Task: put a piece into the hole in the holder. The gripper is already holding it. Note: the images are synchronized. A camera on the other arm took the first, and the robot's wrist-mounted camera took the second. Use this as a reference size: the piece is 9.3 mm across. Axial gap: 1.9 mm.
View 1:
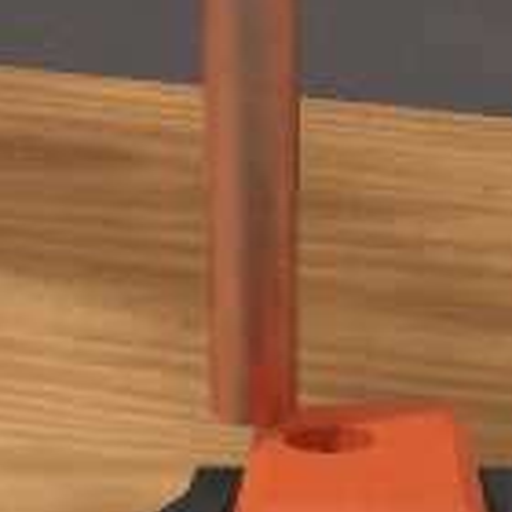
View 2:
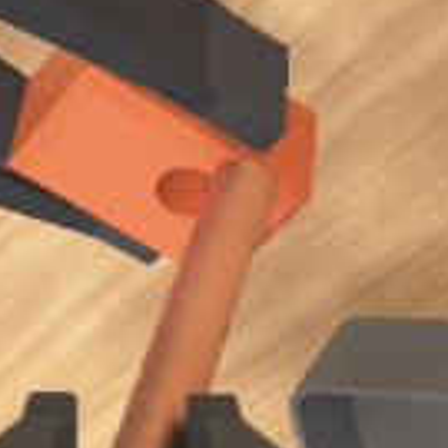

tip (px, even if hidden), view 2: (243, 182)
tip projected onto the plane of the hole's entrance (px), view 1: (254, 427)
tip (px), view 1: (253, 410)

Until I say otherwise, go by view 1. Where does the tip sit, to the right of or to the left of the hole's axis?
left

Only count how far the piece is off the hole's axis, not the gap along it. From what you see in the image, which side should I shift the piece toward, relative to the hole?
The right
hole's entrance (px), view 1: (330, 439)
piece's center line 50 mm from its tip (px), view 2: (159, 425)
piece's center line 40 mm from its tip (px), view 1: (251, 23)
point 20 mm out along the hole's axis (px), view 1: (330, 247)
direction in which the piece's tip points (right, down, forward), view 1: [-0.03, 0.88, 0.48]
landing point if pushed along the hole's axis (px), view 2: (244, 173)
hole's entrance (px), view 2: (187, 192)
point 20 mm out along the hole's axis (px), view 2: (173, 287)

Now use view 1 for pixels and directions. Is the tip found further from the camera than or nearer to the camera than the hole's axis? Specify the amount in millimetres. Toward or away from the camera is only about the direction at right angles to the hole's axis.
further, 5 mm

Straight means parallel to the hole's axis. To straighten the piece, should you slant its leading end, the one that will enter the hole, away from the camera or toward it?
toward
